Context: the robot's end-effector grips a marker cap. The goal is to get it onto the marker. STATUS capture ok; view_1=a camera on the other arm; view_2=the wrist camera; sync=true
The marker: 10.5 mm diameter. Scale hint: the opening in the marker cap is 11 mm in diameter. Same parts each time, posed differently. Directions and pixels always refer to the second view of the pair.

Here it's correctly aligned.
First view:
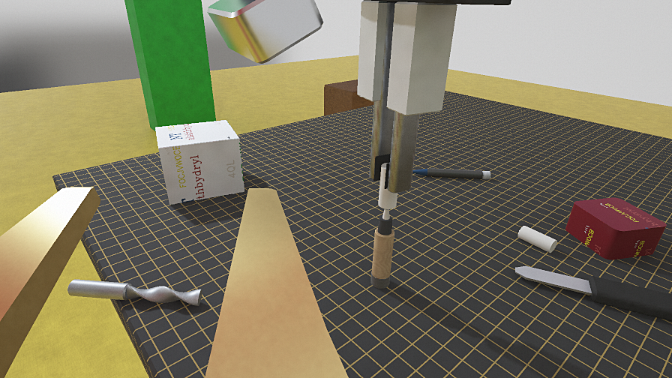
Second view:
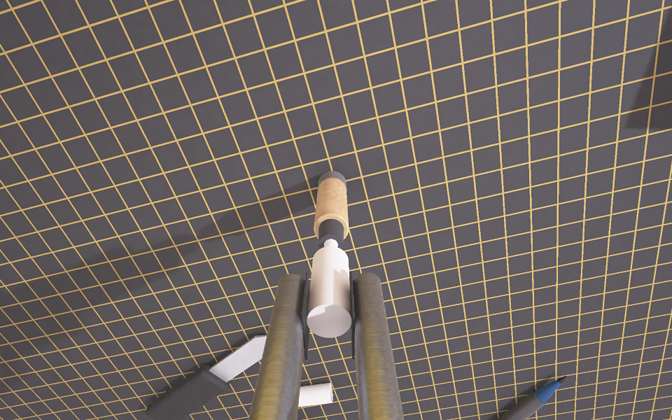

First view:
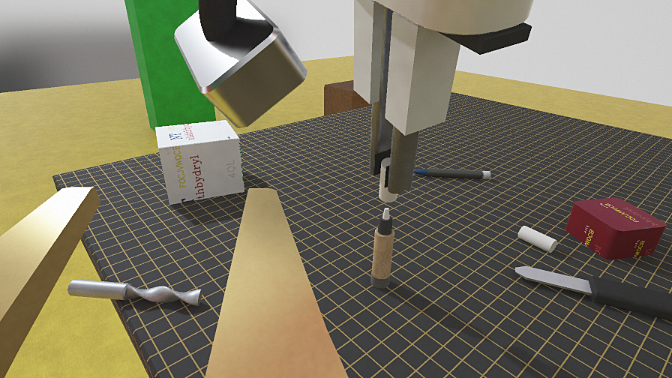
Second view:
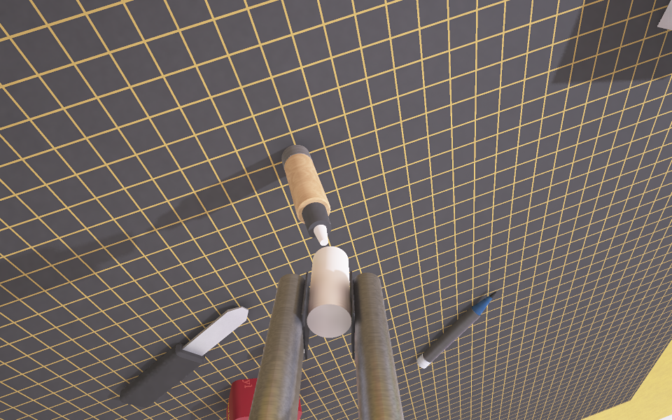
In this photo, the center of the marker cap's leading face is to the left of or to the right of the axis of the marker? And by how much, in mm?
Right, 0.1 mm
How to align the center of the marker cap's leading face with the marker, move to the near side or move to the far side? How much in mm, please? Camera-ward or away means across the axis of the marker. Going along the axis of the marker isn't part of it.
Near side, 0.1 mm

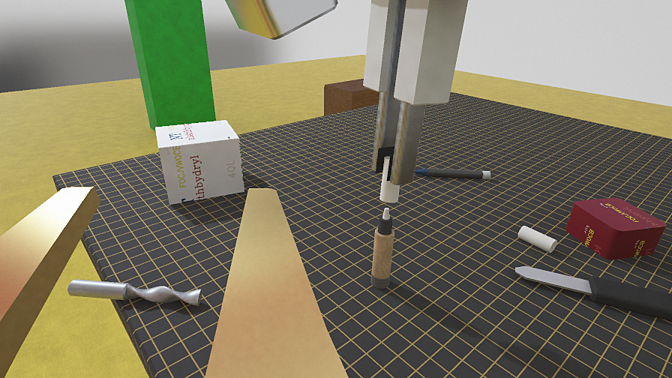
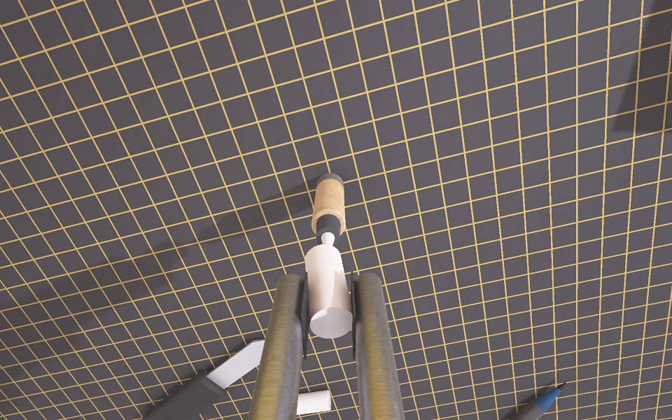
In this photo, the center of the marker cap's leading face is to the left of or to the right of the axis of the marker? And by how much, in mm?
Left, 1.4 mm
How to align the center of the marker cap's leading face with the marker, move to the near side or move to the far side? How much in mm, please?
0.0 mm

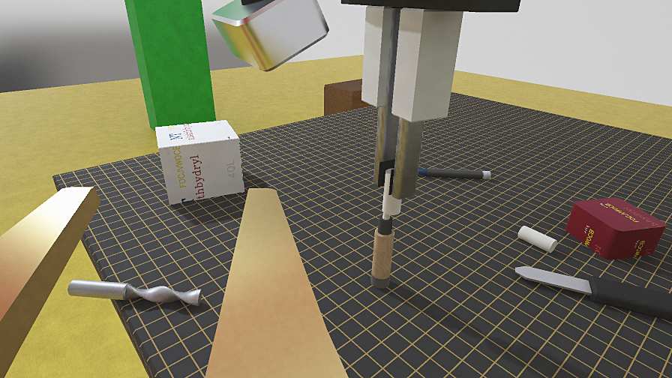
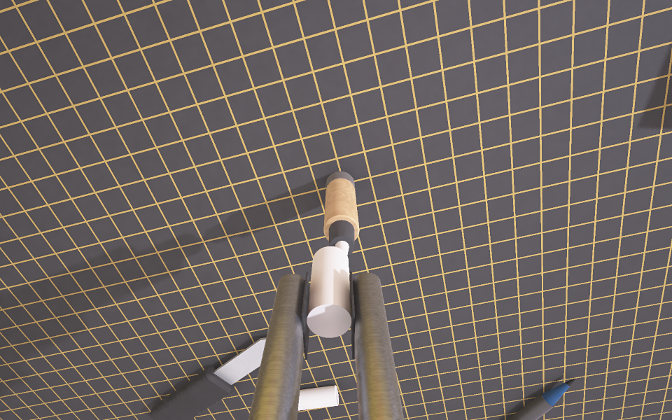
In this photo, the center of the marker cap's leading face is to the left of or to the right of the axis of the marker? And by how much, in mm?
Left, 4.2 mm
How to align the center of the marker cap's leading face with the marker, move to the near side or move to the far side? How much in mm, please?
Near side, 0.9 mm

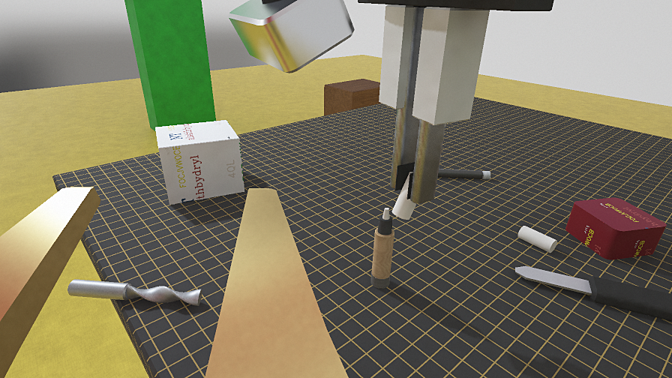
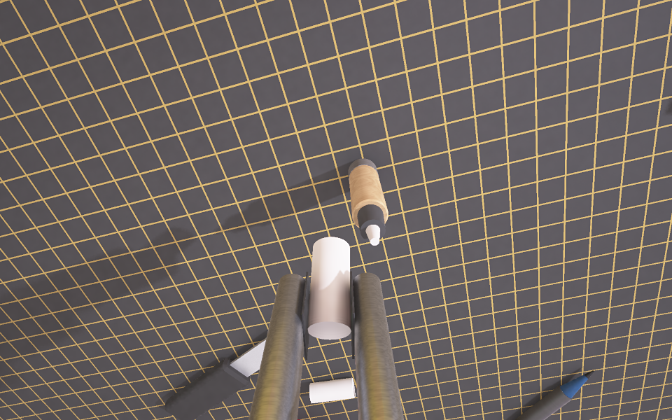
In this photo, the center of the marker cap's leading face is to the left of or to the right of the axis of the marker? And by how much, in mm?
Left, 15.3 mm

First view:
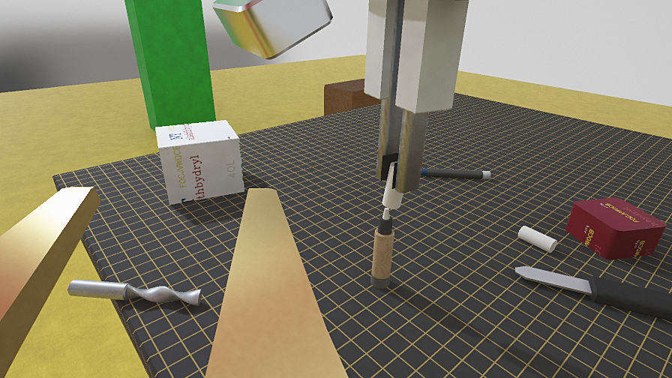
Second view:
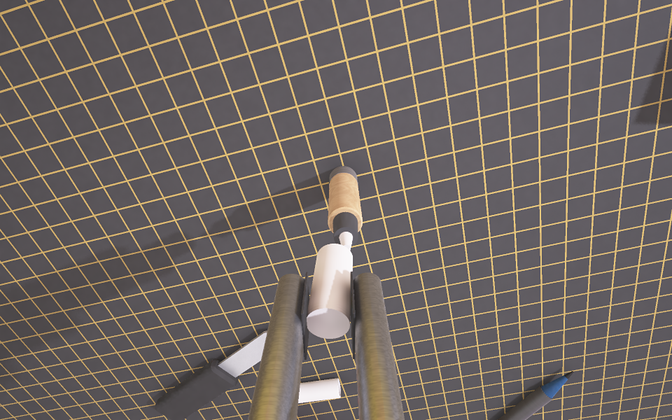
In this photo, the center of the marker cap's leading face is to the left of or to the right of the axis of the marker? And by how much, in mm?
Left, 4.2 mm
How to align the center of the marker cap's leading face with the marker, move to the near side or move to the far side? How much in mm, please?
Near side, 0.2 mm
